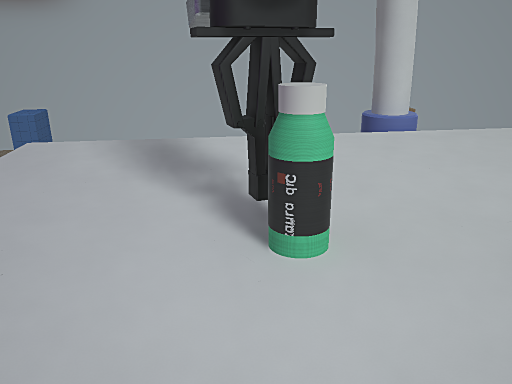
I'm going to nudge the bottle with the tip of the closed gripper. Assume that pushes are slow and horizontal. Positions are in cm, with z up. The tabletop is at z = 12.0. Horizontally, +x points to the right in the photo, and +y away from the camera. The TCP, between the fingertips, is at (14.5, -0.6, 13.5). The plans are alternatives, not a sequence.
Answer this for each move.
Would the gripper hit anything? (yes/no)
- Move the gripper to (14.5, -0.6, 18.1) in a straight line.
no
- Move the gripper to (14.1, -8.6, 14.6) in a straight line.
yes
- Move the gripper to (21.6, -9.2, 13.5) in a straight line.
yes
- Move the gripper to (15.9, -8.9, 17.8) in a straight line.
yes
